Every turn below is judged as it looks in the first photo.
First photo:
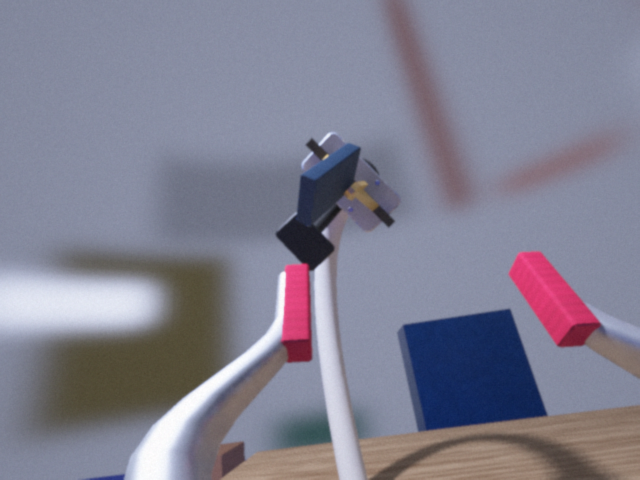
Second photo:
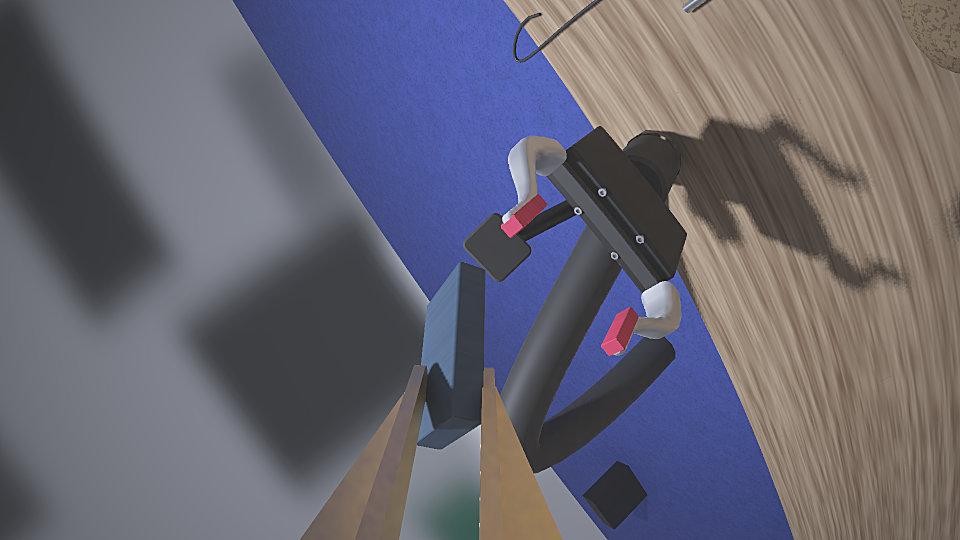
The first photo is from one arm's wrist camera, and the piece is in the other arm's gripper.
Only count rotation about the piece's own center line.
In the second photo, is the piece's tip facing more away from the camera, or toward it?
away

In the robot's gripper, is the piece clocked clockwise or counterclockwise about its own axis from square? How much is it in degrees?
26 deg counterclockwise
